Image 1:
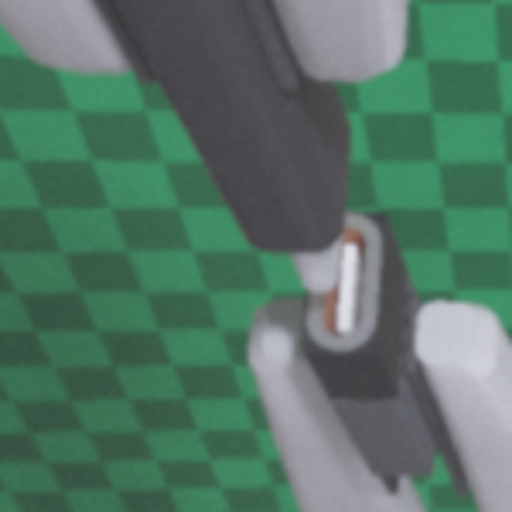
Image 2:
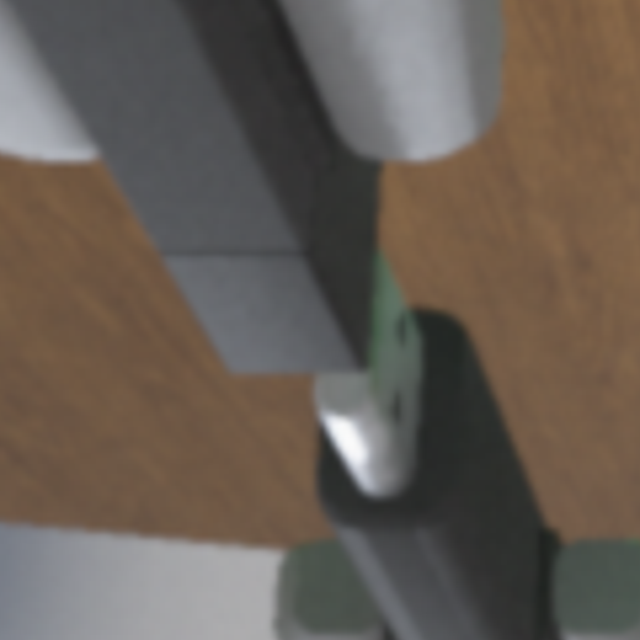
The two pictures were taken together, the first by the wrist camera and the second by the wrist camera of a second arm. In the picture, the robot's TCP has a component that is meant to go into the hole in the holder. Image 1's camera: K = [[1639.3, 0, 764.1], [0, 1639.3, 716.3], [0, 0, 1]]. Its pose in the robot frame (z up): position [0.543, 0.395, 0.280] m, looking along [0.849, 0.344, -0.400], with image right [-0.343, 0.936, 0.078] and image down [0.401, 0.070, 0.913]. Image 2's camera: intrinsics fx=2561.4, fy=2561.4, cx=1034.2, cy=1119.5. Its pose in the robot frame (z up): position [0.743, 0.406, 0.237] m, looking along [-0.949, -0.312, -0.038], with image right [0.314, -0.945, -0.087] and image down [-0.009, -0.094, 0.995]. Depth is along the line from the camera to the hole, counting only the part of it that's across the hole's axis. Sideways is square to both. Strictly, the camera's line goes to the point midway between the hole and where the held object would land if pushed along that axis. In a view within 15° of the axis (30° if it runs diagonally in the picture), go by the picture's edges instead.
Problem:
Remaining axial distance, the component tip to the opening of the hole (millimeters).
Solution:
6 mm
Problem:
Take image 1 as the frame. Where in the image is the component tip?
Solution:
(324, 238)
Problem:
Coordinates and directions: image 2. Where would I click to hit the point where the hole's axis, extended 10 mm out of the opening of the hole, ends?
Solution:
(372, 373)
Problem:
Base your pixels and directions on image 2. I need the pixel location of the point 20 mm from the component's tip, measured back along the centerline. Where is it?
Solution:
(456, 544)
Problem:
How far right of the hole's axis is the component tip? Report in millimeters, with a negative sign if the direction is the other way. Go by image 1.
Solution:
0
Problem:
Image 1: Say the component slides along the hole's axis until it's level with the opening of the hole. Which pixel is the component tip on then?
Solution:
(344, 281)
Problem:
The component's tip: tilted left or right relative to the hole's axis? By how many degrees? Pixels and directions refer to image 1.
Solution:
0°
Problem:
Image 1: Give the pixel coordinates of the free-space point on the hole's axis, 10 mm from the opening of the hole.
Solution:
(310, 208)
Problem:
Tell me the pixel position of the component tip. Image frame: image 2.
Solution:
(348, 325)
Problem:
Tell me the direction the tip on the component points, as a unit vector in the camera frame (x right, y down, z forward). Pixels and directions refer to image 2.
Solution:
[0.00, -0.23, -0.97]
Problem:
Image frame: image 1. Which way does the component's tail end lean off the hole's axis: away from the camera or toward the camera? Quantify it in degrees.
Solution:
0°
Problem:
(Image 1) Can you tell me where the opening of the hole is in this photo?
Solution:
(344, 281)
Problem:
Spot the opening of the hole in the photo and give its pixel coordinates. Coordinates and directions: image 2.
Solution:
(307, 240)
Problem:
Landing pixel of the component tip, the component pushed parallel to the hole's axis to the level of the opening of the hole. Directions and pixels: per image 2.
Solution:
(307, 240)
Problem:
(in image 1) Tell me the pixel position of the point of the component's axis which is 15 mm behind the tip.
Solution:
(265, 110)
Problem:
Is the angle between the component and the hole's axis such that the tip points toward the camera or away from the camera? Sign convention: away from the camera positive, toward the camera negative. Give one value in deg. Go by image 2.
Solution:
0
